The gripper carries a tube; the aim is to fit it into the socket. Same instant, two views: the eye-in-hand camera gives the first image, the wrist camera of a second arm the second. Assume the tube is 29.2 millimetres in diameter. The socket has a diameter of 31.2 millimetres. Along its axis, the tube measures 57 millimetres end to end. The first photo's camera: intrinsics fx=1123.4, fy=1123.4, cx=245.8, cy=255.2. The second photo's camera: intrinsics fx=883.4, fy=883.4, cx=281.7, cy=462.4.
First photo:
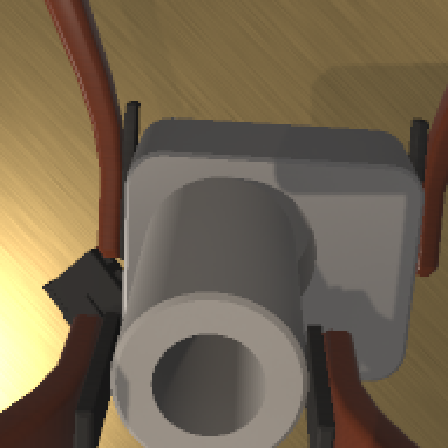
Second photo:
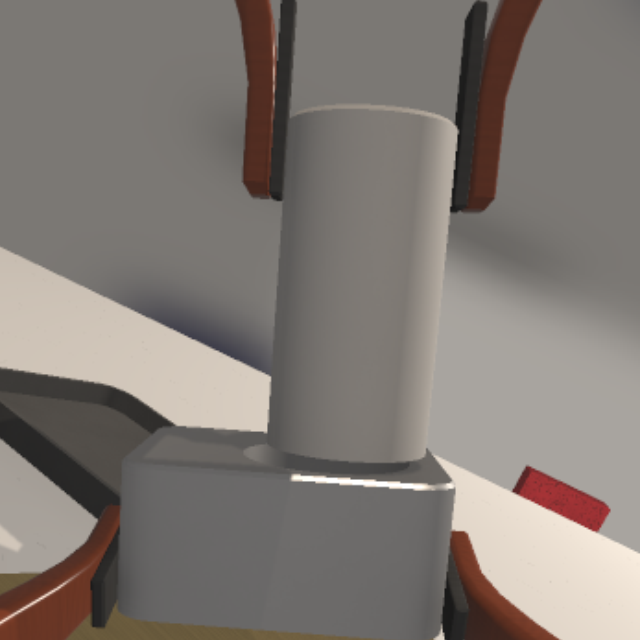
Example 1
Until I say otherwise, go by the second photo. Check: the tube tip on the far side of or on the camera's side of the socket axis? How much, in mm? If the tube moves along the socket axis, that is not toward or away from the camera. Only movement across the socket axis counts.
1.6 mm to the camera's side
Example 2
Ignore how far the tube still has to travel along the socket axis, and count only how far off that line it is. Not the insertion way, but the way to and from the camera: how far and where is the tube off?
1.6 mm too close to the camera
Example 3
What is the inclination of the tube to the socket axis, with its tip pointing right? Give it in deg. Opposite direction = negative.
0
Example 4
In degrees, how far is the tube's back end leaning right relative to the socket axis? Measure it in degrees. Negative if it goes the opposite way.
0
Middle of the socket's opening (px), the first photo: [237, 254]
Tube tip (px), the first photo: [220, 249]
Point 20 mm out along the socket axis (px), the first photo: [235, 293]
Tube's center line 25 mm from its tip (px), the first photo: [216, 300]
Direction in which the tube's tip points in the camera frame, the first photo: [0.01, -0.36, 0.93]
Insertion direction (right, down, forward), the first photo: [0.01, -0.36, 0.93]
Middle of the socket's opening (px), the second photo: [326, 457]
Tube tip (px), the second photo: [345, 447]
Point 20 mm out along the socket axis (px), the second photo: [334, 349]
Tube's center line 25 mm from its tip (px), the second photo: [357, 310]
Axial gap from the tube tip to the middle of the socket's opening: 2.4 mm
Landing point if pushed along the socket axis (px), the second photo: [344, 460]
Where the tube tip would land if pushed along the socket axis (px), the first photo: [220, 245]
